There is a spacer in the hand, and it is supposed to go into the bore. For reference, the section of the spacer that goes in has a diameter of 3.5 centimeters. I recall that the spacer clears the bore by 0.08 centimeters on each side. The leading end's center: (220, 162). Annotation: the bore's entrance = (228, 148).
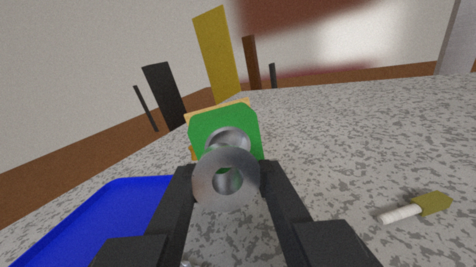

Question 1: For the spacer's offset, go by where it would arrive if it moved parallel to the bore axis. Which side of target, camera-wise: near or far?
Far.
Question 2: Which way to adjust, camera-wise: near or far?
Near.
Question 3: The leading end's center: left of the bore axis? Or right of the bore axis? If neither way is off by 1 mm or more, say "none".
left
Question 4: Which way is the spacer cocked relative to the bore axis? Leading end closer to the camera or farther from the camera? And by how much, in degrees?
farther, 11 degrees
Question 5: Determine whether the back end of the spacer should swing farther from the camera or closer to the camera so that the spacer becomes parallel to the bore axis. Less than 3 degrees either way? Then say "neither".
farther
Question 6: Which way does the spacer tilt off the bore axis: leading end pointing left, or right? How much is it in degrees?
left, 4 degrees
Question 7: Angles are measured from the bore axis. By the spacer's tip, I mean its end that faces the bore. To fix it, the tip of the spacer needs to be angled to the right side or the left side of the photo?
It needs to be angled to the right side.
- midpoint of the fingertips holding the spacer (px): (229, 174)
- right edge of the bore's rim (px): (247, 143)
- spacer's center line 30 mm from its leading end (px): (227, 178)
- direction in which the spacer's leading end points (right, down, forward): [-0.25, -0.20, 0.95]
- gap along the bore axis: 0.0131 m
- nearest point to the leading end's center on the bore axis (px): (230, 155)
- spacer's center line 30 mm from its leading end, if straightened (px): (226, 186)
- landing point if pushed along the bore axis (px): (219, 154)
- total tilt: 12 degrees
